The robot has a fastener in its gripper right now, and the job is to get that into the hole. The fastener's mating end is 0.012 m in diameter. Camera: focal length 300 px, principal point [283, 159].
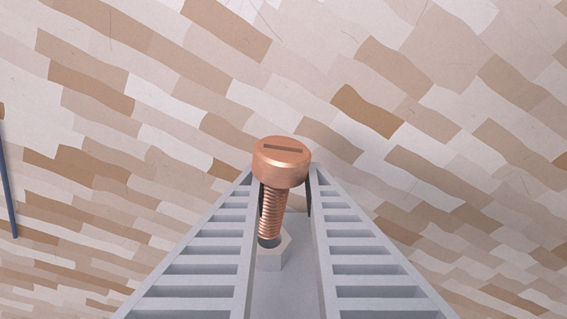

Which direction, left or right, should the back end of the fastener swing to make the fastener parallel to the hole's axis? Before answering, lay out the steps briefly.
Leading end at [267, 230]
30 mm back along its center line: [277, 179]
If it were straight, that would be at [264, 180]
The difference has a component of 12.6 px right
At about 2.42 px/mm, that's 12.6 / 2.42 = 5.2 mm
Its back end leans asin(5.2 / 30) = 10° that way, so its leading end points left
Answer: Left

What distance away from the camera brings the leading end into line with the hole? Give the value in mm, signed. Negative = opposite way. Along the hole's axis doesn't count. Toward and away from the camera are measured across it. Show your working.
Leading end at [267, 230], hole at [269, 238]
Gap along the axis ≈ 15.2 mm
Pushed straight in, it lands at [268, 251]
Its miss has a component of 12.6 px towards the camera
Scale that way ≈ 1.58 px/mm
Offset = 12.6 / 1.58 = 8.0 mm
Answer: 8.0

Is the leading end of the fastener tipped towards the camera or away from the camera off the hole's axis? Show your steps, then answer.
Leading end at [267, 230]
30 mm back along its center line: [277, 179]
If it were straight, that would be at [264, 180]
The difference has a component of 1.2 px away from the camera
At about 1.52 px/mm, that's 1.2 / 1.52 = 0.8 mm
Its back end leans asin(0.8 / 30) = 2° that way, so its leading end points towards the camera
Answer: Towards

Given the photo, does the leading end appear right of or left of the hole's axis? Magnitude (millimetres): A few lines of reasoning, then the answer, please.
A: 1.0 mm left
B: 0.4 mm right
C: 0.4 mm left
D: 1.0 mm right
Leading end at [267, 230], hole at [269, 238]
Gap along the axis ≈ 15.2 mm
Pushed straight in, it lands at [268, 251]
Its miss has a component of 1.9 px left
Scale that way ≈ 1.97 px/mm
Offset = 1.9 / 1.97 = 1.0 mm
Answer: A
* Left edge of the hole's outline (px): [257, 239]
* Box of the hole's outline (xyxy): [257, 229, 281, 248]
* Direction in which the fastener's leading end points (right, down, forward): [-0.17, 0.83, 0.53]
